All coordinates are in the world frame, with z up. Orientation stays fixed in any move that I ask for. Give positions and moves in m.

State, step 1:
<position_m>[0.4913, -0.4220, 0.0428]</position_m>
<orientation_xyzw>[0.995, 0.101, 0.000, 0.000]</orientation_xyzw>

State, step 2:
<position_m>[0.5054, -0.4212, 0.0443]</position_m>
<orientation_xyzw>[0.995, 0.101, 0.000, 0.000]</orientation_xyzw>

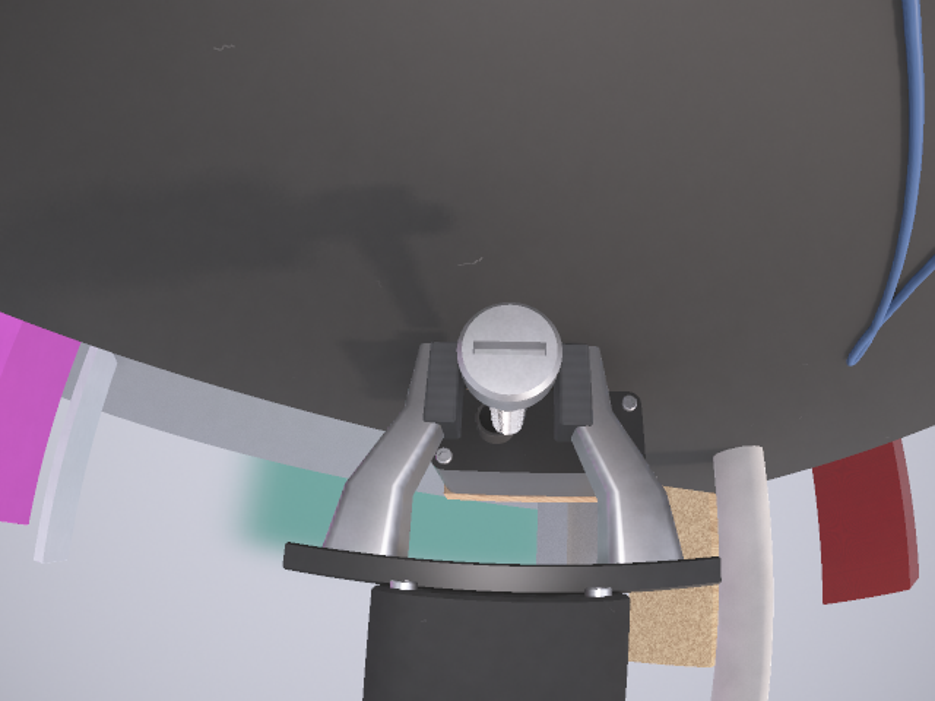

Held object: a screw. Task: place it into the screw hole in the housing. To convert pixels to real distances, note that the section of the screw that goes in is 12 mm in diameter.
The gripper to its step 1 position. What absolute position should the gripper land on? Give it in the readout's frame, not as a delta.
[0.4913, -0.4220, 0.0428]

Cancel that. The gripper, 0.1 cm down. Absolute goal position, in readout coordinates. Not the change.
[0.5054, -0.4212, 0.0433]
